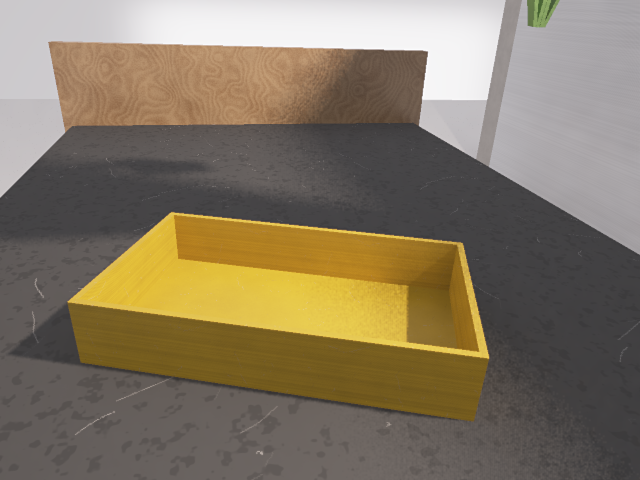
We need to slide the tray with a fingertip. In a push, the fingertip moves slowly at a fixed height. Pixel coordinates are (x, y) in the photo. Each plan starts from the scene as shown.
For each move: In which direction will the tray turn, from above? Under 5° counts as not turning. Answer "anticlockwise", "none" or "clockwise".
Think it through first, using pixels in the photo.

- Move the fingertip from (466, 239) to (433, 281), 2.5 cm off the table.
Center of mass: (292, 306)
Looking along the push, its line passes 7.2 cm left of the center of mass.
Pushing on the left turns it clockwise.
Answer: clockwise

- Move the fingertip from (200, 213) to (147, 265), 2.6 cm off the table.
Center of mass: (292, 306)
Looking along the push, its line passes 10.2 cm right of the center of mass.
Pushing on the right turns it counterclockwise.
Answer: anticlockwise

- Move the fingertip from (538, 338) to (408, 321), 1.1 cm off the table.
Center of mass: (292, 306)
Looking along the push, its line passes 0.2 cm right of the center of mass.
That leaves almost no lever to turn it.
Answer: none
